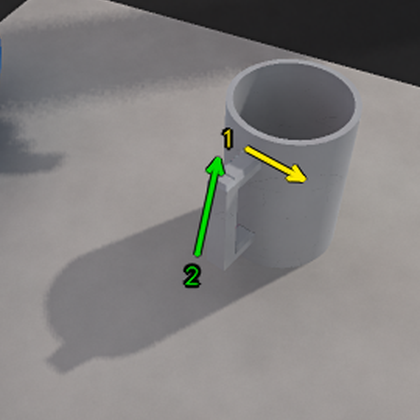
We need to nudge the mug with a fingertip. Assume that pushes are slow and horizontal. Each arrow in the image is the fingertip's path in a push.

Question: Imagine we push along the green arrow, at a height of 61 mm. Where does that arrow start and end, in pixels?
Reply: From (197, 254) to (217, 159)

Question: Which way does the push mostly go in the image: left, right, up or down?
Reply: up

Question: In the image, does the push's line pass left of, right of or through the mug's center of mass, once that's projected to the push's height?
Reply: Left of it

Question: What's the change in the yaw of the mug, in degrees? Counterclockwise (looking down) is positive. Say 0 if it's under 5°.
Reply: -41
